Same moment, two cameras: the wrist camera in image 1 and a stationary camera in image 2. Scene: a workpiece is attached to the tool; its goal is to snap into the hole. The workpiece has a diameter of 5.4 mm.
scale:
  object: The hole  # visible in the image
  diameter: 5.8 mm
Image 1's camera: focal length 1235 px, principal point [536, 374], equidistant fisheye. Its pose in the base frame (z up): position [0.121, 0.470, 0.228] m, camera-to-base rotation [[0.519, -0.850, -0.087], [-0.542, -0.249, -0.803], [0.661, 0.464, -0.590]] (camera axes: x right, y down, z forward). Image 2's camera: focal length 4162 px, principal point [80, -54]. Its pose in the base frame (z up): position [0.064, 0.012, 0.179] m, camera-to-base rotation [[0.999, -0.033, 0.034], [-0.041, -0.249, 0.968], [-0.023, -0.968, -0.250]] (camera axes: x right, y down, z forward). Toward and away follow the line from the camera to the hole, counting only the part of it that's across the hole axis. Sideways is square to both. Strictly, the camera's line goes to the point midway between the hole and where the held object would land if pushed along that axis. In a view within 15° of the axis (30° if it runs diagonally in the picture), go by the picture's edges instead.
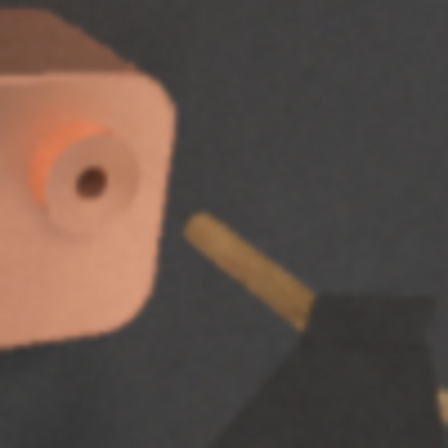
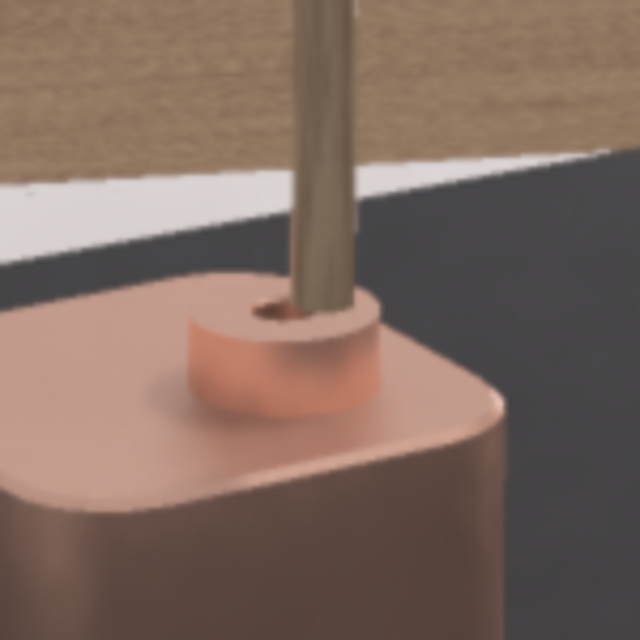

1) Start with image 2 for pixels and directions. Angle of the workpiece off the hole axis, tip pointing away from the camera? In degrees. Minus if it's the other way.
-1
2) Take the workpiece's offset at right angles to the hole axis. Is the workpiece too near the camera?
Yes
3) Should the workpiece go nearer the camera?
No
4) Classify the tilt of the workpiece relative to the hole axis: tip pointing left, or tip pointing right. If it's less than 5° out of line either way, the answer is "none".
none
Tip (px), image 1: [200, 228]
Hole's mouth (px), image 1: [93, 184]
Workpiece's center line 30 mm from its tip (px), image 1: [292, 300]
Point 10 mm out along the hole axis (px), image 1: [117, 206]
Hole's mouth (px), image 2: [283, 308]
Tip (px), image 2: [322, 303]
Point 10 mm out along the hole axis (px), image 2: [282, 202]
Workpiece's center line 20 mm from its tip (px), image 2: [324, 76]
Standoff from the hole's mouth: 7.0 mm
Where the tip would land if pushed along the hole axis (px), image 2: [323, 381]
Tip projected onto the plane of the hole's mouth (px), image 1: [181, 213]
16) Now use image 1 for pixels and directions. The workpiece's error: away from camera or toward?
Away from the camera.
